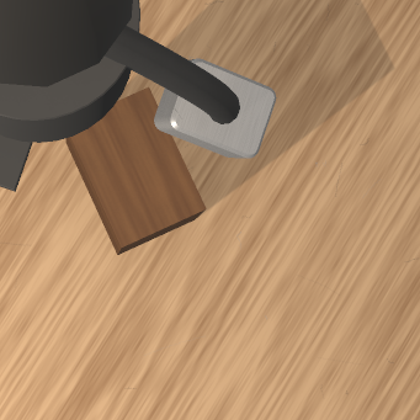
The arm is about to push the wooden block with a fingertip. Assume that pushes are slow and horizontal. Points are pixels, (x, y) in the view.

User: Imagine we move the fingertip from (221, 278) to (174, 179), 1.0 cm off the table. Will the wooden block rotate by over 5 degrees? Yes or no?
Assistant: Yes
